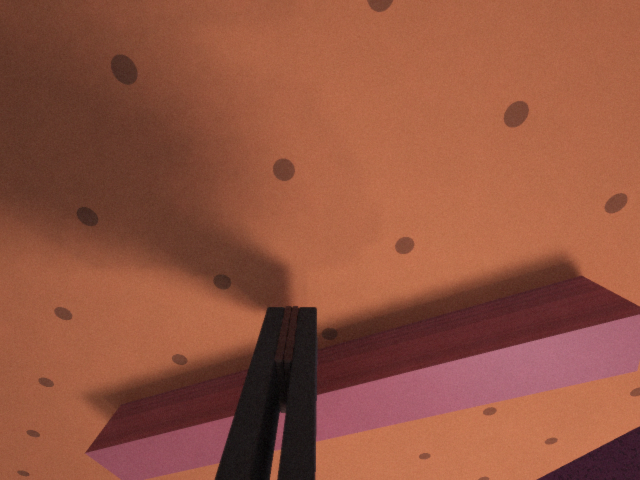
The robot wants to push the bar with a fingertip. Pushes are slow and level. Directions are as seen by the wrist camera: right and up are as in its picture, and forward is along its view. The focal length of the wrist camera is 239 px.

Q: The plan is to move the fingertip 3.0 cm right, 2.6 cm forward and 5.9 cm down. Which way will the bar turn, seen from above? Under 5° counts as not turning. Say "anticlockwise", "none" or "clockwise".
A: clockwise
